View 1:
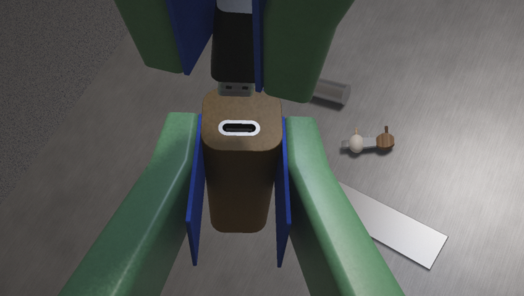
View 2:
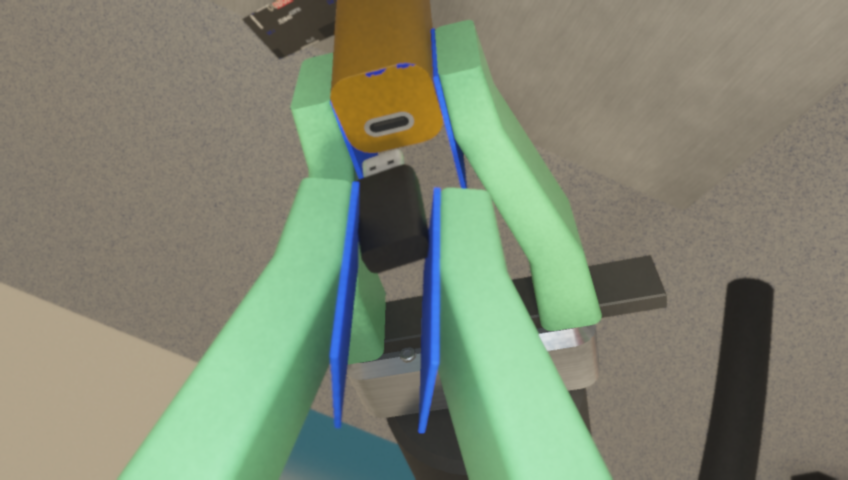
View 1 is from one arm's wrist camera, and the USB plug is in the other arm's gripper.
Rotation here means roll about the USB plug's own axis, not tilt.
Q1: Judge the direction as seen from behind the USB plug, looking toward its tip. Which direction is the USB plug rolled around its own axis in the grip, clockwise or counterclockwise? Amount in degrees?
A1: counterclockwise, 23°

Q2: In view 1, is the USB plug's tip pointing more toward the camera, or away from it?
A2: away

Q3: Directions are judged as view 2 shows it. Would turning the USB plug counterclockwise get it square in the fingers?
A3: no
